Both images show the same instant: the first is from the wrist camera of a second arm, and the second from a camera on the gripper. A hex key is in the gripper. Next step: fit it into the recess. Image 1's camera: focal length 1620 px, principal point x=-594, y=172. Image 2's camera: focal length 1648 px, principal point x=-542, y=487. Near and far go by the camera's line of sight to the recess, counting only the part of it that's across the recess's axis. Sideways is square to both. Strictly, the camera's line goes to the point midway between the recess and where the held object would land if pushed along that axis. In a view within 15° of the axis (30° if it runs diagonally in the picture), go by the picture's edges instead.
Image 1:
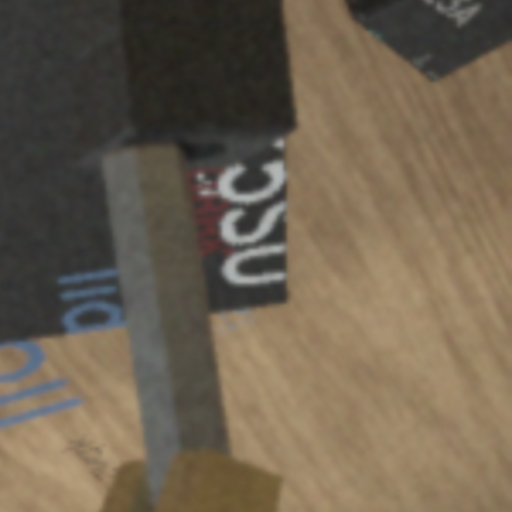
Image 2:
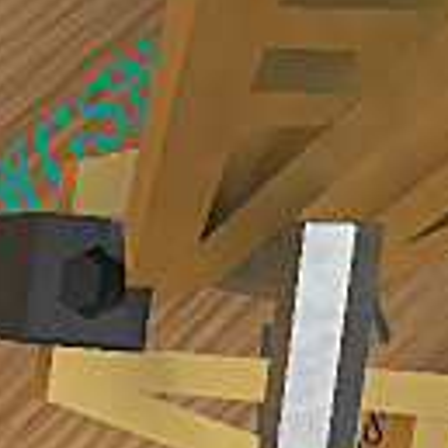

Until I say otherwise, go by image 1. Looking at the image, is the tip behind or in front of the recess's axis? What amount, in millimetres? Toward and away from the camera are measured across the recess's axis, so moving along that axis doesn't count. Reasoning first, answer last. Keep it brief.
Image 1: tip at x=142, y=150, recess at x=182, y=152
Image 2: tip at x=135, y=237, recess at x=94, y=282
Let g be the gap along the axis, d the offset away from image 1's camera, and s the offset to the right in image 1
s ≈ -2.2 mm
In image 1 it looks -0.4 mm out along the axis: 0.97 g + 0.24 d = -0.4
In image 2 it looks 2.5 mm out along the axis: 0.33 g - 0.87 d + 0.35 s = 2.5
Solving: g = 0.5 mm, d = -3.6 mm
Final answer: in front, 3.6 mm
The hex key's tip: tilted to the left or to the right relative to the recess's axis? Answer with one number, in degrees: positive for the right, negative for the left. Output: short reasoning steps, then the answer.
Tip at x=142, y=150
10 mm back along its center line: x=167, y=317
If it were straight, that would be at x=158, y=317
The difference has a component of 8.9 px to the right
At about 18.96 px/mm, that's 8.9 / 18.96 = 0.5 mm
Its back end leans asin(0.5 / 10) = 3° that way, so its tip points to the left
Final answer: -3
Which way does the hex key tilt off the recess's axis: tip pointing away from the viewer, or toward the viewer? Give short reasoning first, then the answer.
Tip at x=142, y=150
10 mm back along its center line: x=167, y=317
If it were straight, that would be at x=158, y=317
The difference has a component of 1.2 px away from the viewer
At about 2.57 px/mm, that's 1.2 / 2.57 = 0.5 mm
Its back end leans asin(0.5 / 10) = 3° that way, so its tip points toward the viewer
Final answer: toward
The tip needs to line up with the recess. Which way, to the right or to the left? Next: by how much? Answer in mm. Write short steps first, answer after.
Tip at x=142, y=150, recess at x=182, y=152
Gap along the axis ≈ 0.5 mm
Pushed straight in, it lands at x=141, y=142
Its miss has a component of 40.2 px to the left
Scale that way ≈ 18.32 px/mm
Offset = 40.2 / 18.32 = 2.2 mm
Final answer: right, 2.2 mm
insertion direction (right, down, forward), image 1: [0.01, -0.97, 0.24]
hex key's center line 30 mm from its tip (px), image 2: x=326, y=267
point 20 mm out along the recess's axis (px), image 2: x=210, y=289
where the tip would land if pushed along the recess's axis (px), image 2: x=133, y=238
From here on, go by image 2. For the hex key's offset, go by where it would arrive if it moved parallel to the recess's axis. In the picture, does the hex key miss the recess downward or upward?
It misses upward in the picture.
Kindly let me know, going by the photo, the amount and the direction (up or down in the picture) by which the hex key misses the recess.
Up, 3.3 mm
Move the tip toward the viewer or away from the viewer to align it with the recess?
toward
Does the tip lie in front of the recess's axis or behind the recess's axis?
behind
